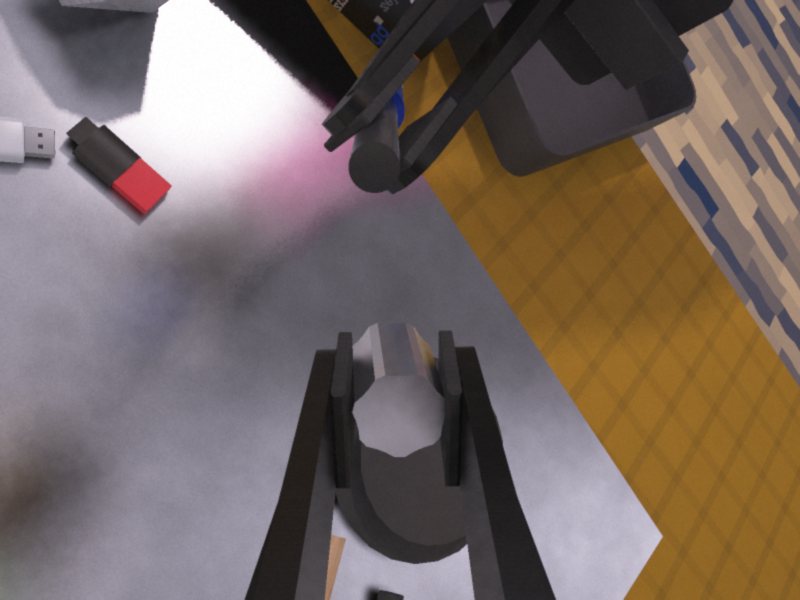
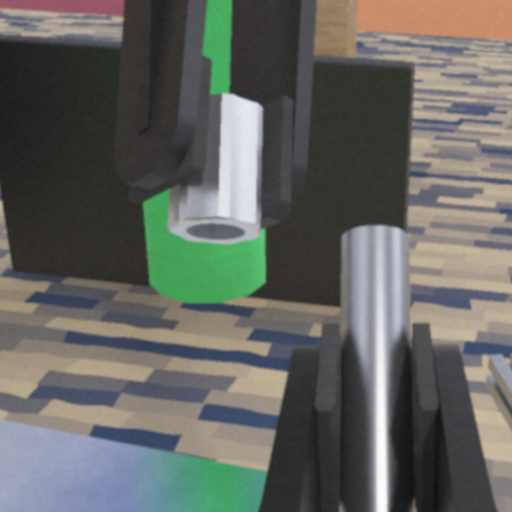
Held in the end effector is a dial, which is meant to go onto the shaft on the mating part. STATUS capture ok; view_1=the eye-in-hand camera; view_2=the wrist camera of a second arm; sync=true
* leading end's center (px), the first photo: [390, 357]
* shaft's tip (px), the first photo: [374, 167]
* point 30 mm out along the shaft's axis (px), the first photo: [369, 223]
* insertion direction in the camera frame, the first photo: [-0.01, -0.42, 0.91]
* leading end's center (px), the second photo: [215, 231]
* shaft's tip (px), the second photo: [375, 238]
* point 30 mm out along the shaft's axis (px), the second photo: [373, 43]
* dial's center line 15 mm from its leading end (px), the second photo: [218, 142]
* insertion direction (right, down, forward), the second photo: [0.00, 0.94, -0.34]
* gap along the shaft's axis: 9.4 mm
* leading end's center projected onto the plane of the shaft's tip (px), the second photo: [212, 288]
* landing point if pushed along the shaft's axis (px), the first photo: [390, 333]
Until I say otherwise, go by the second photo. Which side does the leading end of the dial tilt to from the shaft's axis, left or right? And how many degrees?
1° right
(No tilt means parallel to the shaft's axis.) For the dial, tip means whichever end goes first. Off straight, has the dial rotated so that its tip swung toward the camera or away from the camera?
Away from the camera
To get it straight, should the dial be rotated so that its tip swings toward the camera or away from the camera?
Toward the camera
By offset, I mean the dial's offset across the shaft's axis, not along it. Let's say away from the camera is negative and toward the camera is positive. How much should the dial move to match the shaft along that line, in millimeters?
+22.7 mm
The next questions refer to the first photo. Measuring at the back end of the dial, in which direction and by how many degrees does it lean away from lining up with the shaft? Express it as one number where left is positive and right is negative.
-4°
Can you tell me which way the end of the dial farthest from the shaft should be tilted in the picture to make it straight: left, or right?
Left
